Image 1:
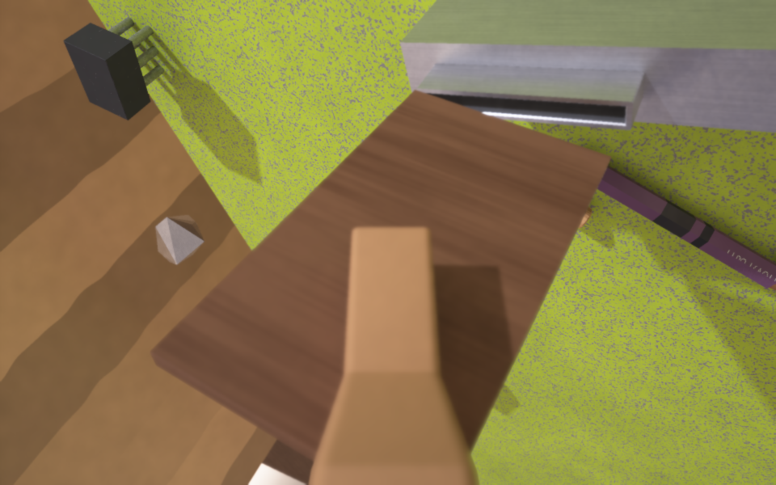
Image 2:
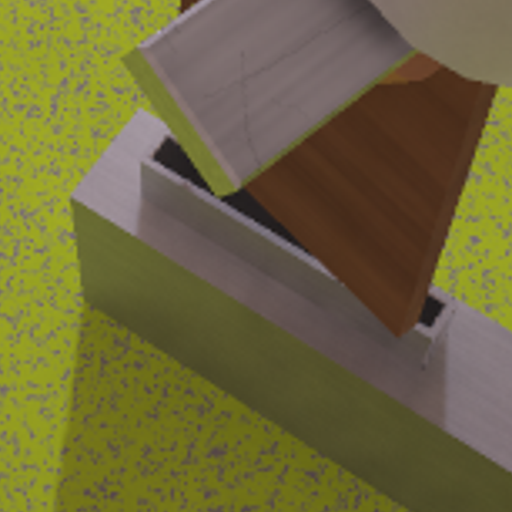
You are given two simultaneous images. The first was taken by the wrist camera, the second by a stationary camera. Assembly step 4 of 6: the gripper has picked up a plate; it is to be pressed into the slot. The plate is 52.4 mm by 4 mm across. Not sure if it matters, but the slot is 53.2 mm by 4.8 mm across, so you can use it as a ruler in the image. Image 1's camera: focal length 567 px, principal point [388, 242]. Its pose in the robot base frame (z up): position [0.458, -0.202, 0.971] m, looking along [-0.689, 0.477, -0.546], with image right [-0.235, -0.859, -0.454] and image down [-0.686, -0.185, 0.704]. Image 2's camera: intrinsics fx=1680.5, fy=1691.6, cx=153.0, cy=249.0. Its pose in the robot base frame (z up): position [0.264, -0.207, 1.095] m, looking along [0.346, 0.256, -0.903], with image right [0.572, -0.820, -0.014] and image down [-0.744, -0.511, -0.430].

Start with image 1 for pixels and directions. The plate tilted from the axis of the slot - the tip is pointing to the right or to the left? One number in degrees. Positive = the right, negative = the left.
4
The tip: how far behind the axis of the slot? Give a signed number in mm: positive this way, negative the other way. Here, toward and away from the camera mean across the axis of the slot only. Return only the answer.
1.6
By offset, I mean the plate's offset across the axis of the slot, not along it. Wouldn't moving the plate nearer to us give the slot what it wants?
Yes
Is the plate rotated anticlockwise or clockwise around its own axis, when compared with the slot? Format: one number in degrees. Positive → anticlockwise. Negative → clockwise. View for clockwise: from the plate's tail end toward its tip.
-15
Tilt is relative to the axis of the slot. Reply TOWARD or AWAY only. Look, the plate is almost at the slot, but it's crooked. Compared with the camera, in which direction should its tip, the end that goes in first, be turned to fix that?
TOWARD
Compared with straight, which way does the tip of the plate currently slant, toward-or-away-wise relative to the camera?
Away from the camera
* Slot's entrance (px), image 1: [515, 107]
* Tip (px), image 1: [506, 127]
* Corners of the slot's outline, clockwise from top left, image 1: [421, 93], [625, 107], [624, 124], [425, 108]
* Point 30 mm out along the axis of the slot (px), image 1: [471, 183]
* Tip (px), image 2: [290, 217]
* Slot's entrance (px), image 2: [295, 229]
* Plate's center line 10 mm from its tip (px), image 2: [297, 182]
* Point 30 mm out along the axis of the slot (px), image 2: [308, 137]
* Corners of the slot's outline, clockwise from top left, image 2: [167, 136], [445, 304], [430, 327], [151, 157]
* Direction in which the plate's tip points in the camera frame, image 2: [-0.03, 0.52, 0.86]
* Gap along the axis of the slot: 6.3 mm
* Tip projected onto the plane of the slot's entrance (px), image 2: [288, 235]
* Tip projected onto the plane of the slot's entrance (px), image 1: [514, 113]
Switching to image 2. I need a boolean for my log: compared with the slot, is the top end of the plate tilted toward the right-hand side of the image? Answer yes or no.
yes
